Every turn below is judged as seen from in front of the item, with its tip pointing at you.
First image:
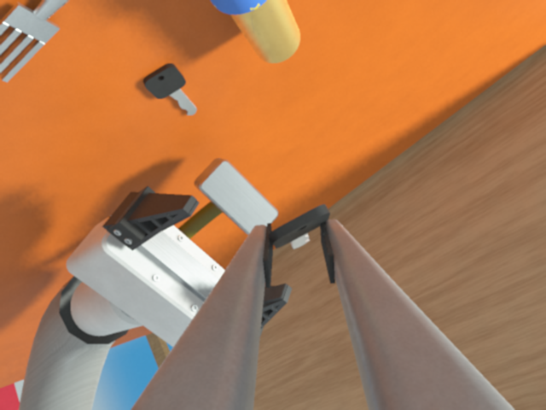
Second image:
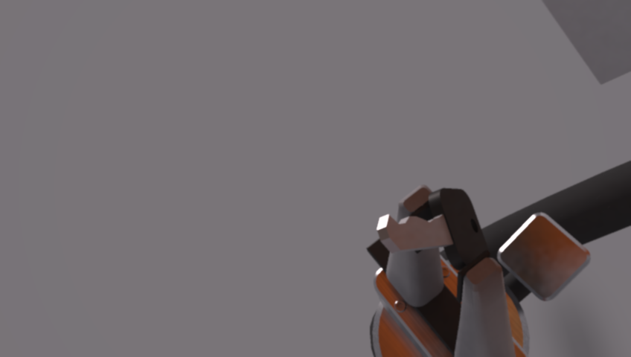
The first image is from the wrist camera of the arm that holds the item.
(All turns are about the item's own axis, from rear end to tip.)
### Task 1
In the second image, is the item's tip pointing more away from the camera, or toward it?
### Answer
Toward
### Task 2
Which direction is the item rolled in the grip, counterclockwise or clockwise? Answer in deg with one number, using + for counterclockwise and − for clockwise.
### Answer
-24
